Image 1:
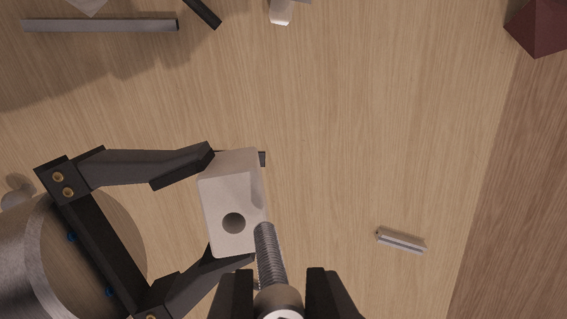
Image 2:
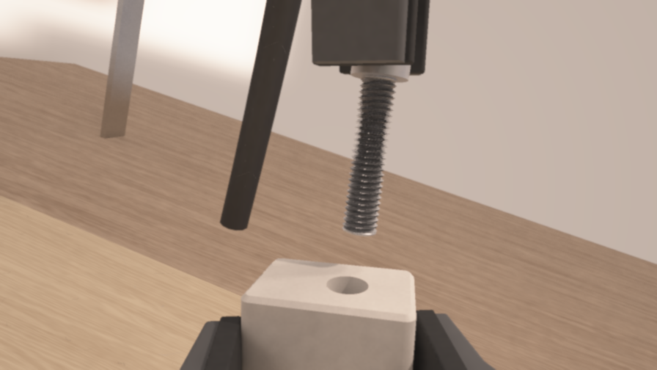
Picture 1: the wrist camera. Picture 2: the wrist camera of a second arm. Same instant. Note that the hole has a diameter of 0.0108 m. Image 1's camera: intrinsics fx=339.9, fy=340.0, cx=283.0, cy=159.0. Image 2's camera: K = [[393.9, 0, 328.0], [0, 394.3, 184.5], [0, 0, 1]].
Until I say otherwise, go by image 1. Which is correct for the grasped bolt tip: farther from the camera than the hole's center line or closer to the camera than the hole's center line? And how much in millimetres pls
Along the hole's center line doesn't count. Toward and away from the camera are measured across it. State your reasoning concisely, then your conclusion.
Image 1: tip at (264,230), hole at (233,223)
Image 2: tip at (359,231), hole at (347,284)
Let g be the gap along the axis, d the offset away from image 1's camera, and s the offset to the right in image 1
s ≈ 13.5 mm
In image 1 it looks 1.7 mm out along the axis: 0.45 g + 0.89 d - 0.09 s = 1.7
In image 2 it looks 14.7 mm out along the axis: 0.91 g - 0.14 d + 0.39 s = 14.7
Solving: g = 10.1 mm, d = -1.8 mm
=> closer, 1.8 mm
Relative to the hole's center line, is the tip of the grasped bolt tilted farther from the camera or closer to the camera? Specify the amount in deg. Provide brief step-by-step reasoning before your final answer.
If it were straight, the grasped bolt would be seen about 28° from end-on
It's seen about 32° from end-on
Its tail end leans 32 - 28 = 4° farther from the camera, so its tip points closer to the camera
=> closer, 4°
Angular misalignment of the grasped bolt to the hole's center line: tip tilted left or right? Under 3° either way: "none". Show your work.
Tip at (264,230)
30 mm back along its center line: (272,277)
If it were straight, that would be at (266,272)
The difference has a component of 6.2 px right
At about 2.92 px/mm, that's 6.2 / 2.92 = 2.1 mm
Its tail end leans asin(2.1 / 30) = 4° that way, so its tip points left
=> left
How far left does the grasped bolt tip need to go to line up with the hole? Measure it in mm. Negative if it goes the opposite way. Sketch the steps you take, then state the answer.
Tip at (264,230), hole at (233,223)
Gap along the axis ≈ 10.1 mm
Pushed straight in, it lands at (264,220)
Its miss has a component of 30.0 px right
Scale that way ≈ 2.22 px/mm
Offset = 30.0 / 2.22 = 13.5 mm
=> 13.5
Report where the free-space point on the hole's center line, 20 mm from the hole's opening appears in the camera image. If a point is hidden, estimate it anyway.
(230,246)
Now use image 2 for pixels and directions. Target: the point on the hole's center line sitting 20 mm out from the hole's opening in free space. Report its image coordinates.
(350,208)
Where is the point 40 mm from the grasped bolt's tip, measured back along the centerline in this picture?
(378,87)
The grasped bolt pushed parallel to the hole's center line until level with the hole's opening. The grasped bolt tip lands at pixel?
(357,265)
